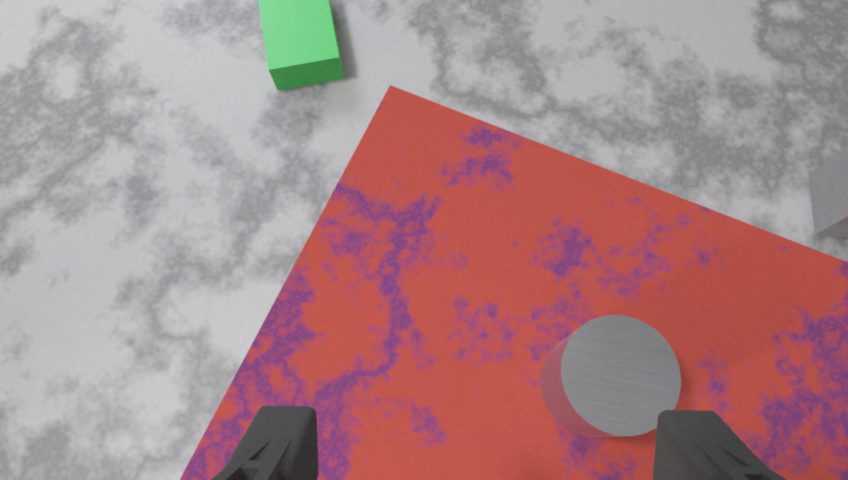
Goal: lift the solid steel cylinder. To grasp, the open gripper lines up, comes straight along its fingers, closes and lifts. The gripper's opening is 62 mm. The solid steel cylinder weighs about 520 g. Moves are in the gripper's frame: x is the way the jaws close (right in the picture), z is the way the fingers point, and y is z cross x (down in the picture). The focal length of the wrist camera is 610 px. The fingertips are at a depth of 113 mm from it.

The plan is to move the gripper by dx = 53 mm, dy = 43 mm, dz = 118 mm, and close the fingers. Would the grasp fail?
No.

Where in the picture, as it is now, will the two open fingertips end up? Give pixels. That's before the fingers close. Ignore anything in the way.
[513, 383] and [674, 385]

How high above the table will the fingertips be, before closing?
30 mm
